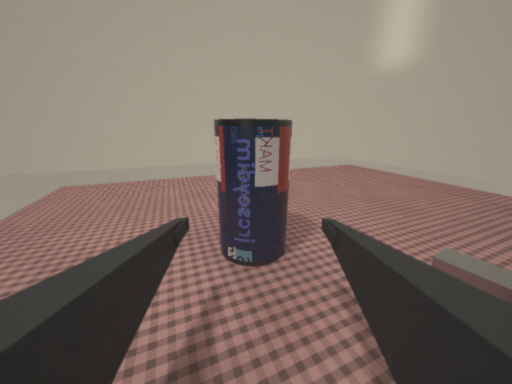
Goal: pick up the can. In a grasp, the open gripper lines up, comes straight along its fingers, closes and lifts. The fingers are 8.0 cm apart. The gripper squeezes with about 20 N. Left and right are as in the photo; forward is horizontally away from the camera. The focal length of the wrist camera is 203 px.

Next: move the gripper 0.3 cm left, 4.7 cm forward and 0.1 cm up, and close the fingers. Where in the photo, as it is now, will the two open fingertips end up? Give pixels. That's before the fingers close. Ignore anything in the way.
[202, 196] and [300, 197]

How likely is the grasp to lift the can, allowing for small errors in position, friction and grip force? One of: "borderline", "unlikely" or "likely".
unlikely
